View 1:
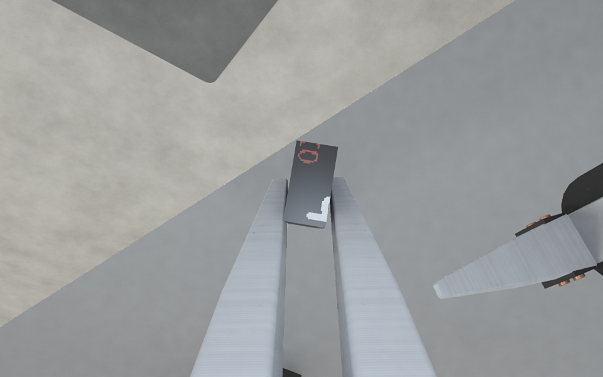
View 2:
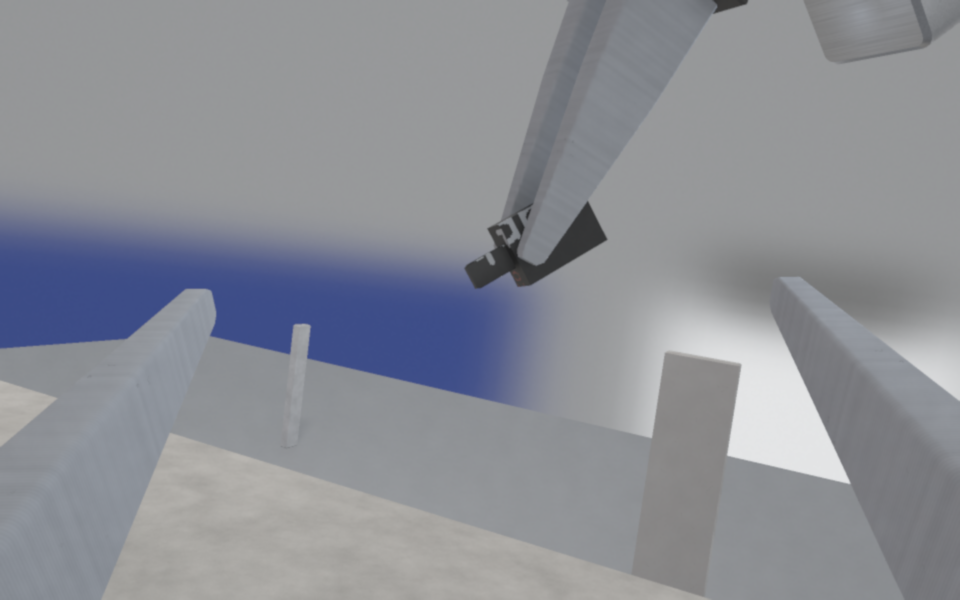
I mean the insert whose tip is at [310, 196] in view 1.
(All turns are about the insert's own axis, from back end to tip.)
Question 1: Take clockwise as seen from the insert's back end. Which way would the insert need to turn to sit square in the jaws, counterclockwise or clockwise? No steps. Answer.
counterclockwise
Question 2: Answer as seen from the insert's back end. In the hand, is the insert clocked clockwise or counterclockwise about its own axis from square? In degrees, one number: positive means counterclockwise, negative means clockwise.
-10
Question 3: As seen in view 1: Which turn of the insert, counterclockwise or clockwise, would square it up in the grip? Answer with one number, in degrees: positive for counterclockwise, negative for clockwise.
10
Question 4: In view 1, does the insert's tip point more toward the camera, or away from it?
away
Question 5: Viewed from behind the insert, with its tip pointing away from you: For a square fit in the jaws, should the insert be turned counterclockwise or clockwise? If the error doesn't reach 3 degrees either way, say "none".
counterclockwise
